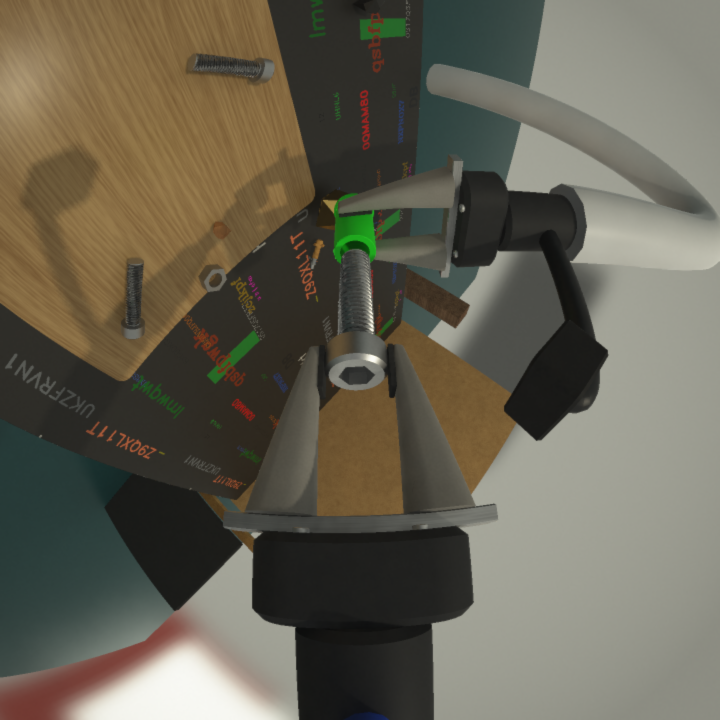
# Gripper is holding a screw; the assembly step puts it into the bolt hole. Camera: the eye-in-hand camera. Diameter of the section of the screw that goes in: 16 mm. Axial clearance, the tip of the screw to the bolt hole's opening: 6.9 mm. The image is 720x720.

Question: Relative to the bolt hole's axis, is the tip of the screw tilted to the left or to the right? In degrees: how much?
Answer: 0 degrees
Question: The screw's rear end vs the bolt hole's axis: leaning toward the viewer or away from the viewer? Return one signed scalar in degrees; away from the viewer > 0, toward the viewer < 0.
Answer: -2
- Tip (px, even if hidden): (355, 260)
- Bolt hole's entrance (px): (354, 252)
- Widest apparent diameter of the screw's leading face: 27 px
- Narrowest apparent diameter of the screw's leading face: 21 px
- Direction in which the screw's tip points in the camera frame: [-0.02, -0.81, 0.59]
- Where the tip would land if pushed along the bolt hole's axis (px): (355, 252)
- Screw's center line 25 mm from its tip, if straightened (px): (356, 292)
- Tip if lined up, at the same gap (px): (355, 260)
